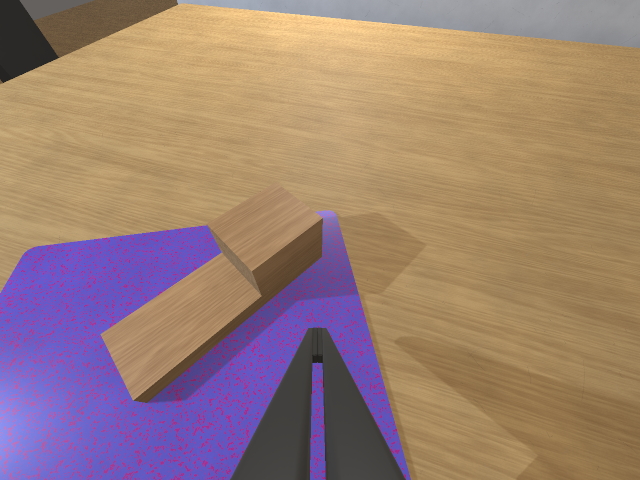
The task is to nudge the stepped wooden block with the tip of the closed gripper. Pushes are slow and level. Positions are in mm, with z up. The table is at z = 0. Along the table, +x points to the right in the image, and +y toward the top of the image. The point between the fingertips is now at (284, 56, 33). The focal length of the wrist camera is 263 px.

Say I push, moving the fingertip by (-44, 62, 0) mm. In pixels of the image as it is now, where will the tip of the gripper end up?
(257, 244)

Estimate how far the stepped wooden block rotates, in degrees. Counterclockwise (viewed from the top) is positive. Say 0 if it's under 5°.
16

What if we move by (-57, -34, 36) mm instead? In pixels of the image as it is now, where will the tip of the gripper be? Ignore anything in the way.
(175, 387)

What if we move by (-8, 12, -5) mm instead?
(304, 313)

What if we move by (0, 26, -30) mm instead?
(317, 307)

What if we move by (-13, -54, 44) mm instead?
(278, 452)

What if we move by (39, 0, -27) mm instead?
(375, 343)
